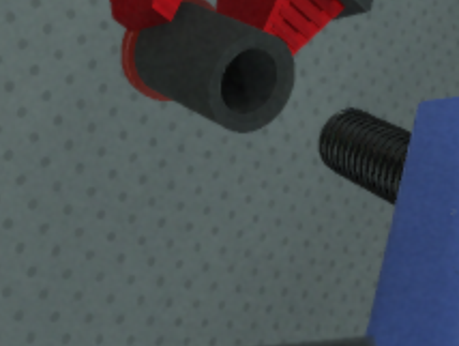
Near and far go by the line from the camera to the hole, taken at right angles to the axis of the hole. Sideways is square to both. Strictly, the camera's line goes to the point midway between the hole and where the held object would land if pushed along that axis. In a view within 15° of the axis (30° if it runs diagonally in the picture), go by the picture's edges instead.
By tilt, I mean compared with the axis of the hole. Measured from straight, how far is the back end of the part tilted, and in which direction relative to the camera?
11°, toward the camera
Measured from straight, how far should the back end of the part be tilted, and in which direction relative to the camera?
11°, away from the camera
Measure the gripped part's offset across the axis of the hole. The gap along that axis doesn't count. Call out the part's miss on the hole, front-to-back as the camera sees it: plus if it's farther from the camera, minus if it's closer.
-1.7 mm
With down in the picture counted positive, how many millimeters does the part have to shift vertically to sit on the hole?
-1.9 mm
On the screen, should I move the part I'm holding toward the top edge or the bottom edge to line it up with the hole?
top
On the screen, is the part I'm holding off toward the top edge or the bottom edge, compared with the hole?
bottom
